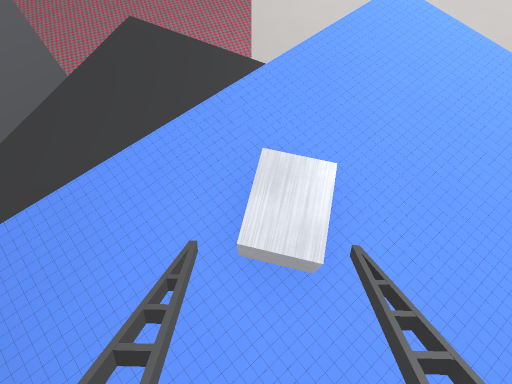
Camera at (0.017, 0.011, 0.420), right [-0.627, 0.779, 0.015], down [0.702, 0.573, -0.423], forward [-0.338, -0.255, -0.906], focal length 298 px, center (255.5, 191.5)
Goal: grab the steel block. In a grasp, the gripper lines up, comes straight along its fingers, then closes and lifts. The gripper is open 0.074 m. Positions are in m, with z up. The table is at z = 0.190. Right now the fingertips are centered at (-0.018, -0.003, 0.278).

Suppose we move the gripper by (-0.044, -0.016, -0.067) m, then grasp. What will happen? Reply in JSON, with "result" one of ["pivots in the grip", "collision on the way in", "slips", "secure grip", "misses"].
{"result": "pivots in the grip"}
